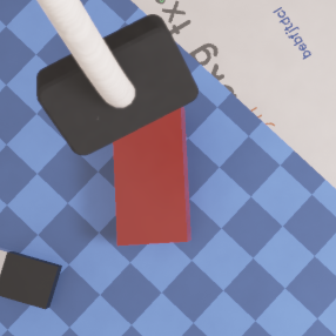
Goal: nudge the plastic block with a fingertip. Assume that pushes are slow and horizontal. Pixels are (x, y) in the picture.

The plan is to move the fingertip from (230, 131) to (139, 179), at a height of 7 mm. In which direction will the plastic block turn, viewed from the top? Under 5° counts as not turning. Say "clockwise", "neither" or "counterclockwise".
counterclockwise
